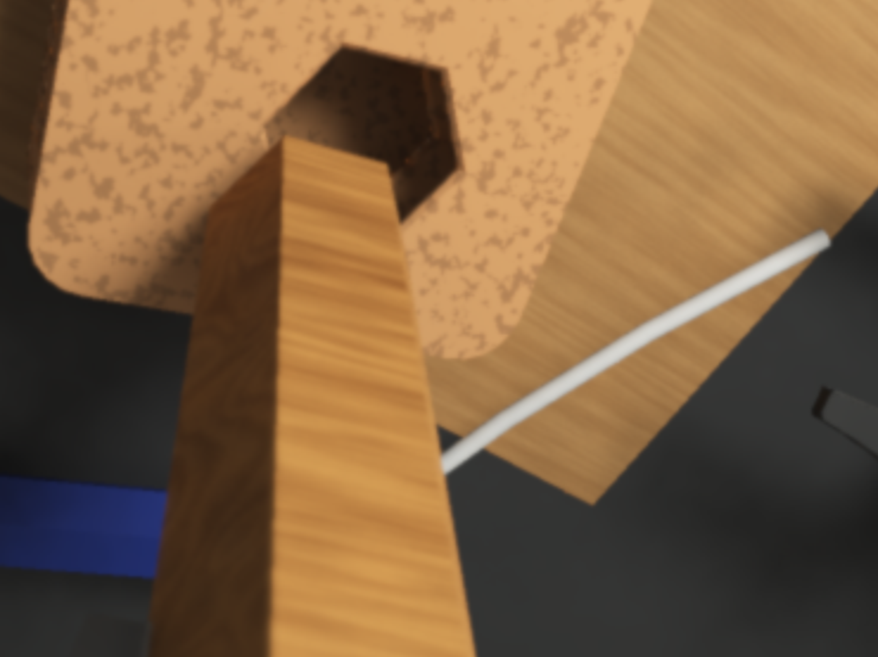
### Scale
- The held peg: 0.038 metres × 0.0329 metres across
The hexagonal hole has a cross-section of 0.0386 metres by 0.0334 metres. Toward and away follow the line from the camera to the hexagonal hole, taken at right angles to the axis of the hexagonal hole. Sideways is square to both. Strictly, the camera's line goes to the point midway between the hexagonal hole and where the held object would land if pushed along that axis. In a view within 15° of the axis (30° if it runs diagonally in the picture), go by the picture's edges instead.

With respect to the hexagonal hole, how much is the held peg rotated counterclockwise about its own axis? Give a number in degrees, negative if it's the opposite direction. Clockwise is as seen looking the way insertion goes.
0
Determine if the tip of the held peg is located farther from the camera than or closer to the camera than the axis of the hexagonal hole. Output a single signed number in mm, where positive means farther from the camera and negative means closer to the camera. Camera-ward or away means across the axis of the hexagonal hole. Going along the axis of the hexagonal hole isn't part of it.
6.4
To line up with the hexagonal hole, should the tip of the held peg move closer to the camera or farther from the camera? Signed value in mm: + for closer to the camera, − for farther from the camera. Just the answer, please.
6.4
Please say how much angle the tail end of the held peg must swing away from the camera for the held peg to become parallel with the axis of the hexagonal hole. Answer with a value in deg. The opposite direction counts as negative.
6
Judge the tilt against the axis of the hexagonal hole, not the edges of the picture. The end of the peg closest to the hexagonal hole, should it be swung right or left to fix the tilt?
It should be swung left.
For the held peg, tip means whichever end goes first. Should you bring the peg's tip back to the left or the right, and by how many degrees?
The left, 9°
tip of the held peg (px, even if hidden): (309, 231)
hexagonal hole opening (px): (364, 150)
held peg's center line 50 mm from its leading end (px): (312, 360)
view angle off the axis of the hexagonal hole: 25°
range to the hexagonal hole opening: 24.2 cm
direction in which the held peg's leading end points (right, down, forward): [0.00, -0.57, 0.82]
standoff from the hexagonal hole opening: 4.3 mm
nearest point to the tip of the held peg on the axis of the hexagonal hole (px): (370, 159)
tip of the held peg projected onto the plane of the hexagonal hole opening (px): (305, 221)
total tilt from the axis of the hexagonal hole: 11°
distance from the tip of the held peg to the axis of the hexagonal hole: 17.0 mm
